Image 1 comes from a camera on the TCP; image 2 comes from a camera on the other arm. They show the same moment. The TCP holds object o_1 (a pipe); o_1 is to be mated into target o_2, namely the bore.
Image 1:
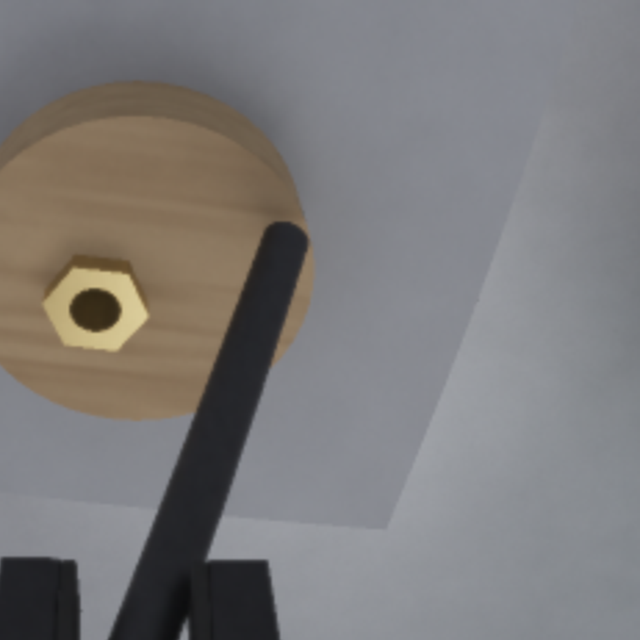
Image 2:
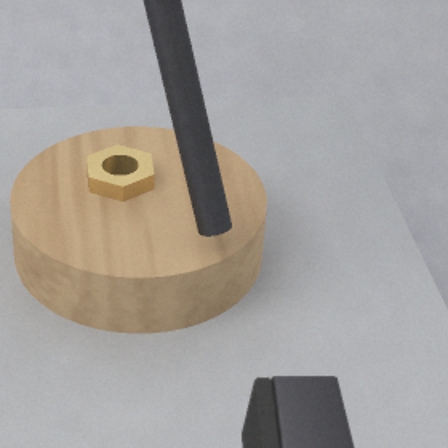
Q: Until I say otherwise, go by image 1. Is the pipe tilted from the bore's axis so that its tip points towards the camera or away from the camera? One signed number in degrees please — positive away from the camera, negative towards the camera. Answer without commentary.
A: -9
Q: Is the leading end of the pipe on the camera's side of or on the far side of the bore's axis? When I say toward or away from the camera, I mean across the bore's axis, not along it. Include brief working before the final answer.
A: Image 1: tip at (285, 240), bore at (95, 310)
Image 2: tip at (215, 228), bore at (120, 165)
Let g be the gap along the axis, d the offset away from image 1's camera, and s the offset to the right in image 1
s ≈ 27.2 mm
In image 1 it looks -11.7 mm out along the axis: 0.55 g + 0.82 d - 0.15 s = -11.7
In image 2 it looks -11.9 mm out along the axis: 0.83 g - 0.16 d - 0.54 s = -11.9
Solving: g = 1.4 mm, d = -10.2 mm
Answer: Camera's side
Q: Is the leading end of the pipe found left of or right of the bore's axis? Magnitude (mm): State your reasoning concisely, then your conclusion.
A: Tip at (285, 240), bore at (95, 310)
Gap along the axis ≈ 1.3 mm
Pushed straight in, it lands at (284, 235)
Its miss has a component of 194.4 px right
Scale that way ≈ 7.16 px/mm
Offset = 194.4 / 7.16 = 27.2 mm
Answer: 27.2 mm right
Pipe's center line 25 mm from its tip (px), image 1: (241, 367)
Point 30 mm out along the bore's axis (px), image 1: (84, 448)
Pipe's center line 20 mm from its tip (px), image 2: (192, 128)
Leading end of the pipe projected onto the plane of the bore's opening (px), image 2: (214, 234)
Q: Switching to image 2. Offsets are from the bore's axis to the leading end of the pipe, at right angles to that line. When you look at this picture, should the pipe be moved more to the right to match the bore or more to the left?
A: left
